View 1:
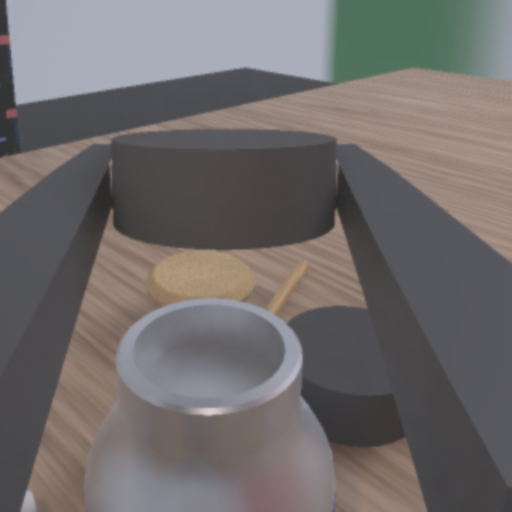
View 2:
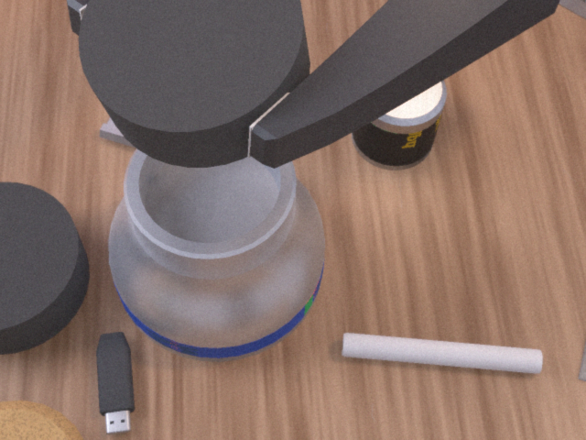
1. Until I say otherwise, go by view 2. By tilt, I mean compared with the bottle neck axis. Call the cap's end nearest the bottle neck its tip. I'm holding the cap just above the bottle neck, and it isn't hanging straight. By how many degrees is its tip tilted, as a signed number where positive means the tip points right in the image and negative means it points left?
7.9°
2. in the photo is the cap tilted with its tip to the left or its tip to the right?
right
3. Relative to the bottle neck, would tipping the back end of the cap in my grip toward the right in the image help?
Yes
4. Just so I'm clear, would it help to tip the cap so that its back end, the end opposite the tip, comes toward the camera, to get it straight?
No
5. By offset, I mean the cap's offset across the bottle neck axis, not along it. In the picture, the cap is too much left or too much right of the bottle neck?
Too much right
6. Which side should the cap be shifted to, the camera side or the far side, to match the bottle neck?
The camera side, 8.2 mm.
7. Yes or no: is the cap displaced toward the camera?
No
